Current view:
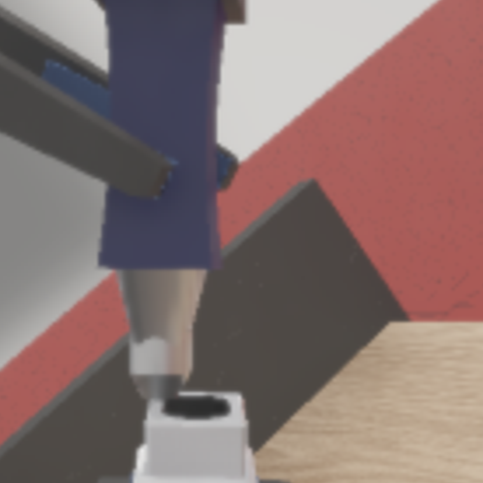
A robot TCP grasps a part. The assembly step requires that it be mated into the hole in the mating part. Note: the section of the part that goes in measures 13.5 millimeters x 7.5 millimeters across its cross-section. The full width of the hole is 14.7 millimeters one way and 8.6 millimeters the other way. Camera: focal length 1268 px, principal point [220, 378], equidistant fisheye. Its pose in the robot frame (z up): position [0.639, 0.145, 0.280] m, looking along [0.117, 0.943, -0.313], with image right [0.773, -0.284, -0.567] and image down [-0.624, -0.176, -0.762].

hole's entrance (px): [196, 406]
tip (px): [160, 396]
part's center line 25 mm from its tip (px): [164, 202]
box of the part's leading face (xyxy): [142, 393, 178, 400]
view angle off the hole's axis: 78°
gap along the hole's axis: 0.5 mm
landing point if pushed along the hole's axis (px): [160, 400]
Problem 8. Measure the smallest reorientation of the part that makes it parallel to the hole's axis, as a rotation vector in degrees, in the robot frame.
[4, -2, -3]
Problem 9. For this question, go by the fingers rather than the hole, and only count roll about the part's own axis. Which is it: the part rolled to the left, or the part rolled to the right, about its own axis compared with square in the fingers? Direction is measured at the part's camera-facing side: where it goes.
right
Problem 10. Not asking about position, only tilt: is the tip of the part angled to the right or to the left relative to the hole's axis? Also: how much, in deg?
0°
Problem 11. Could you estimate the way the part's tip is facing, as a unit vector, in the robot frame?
[-0.62, -0.07, -0.78]
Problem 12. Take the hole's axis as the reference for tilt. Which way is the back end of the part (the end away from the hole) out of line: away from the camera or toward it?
Away from the camera
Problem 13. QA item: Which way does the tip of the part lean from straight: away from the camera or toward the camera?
The tip leans 5° toward the camera.
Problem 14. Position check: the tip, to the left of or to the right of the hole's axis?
left
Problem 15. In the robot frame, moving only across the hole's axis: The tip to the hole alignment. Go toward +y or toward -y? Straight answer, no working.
-y
